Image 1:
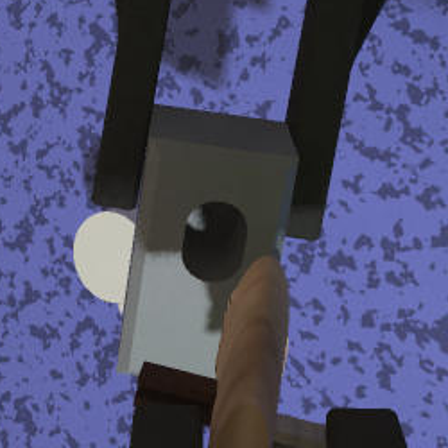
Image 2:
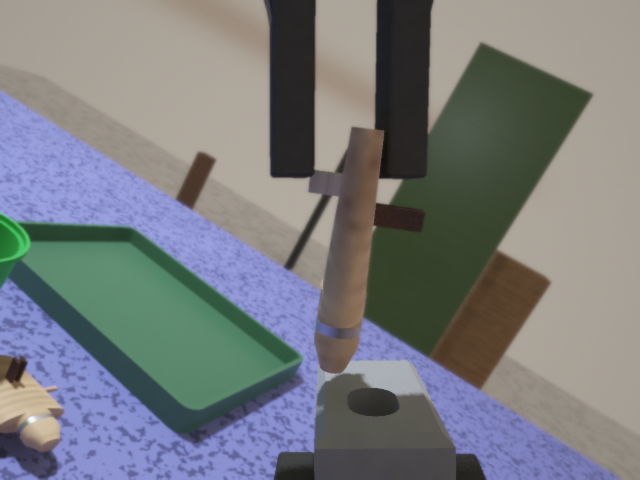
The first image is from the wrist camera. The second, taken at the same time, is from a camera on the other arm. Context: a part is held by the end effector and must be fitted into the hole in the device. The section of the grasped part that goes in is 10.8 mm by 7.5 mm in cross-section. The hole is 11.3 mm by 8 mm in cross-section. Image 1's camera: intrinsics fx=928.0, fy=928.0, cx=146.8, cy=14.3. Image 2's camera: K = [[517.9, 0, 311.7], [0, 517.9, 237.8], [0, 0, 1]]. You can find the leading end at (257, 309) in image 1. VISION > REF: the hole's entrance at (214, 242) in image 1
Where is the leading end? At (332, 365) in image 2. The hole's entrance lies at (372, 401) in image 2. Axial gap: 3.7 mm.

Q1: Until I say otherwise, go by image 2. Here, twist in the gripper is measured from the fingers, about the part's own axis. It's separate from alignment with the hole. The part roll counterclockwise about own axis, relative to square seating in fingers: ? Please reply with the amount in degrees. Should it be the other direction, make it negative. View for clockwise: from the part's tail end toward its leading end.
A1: -11
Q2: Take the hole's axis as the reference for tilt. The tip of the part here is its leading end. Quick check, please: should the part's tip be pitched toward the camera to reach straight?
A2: Yes
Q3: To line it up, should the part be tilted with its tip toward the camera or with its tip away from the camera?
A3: Tilt it 7° with its tip toward the camera.
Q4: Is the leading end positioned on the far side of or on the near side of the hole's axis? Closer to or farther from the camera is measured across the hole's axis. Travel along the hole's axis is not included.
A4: Far side
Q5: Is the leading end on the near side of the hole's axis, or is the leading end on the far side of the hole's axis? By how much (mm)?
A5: Far side, 6.2 mm
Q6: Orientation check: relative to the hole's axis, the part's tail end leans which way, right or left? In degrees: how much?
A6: Right, 9°
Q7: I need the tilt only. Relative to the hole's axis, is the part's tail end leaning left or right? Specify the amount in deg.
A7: Right, 9°
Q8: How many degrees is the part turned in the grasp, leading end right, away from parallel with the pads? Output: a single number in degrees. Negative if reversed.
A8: -6
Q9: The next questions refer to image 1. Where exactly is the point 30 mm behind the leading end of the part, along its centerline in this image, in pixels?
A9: (242, 427)
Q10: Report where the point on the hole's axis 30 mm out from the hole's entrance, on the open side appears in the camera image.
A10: (227, 379)
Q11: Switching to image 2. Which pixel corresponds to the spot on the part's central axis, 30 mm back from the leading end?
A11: (358, 191)
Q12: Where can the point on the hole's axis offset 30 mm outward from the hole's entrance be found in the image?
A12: (370, 211)
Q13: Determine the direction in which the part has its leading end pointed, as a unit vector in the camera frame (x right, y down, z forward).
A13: [-0.13, 0.97, 0.21]
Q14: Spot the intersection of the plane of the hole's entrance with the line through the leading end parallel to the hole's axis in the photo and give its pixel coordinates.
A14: (332, 386)
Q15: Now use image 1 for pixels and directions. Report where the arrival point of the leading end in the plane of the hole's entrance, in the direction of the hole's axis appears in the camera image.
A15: (254, 294)
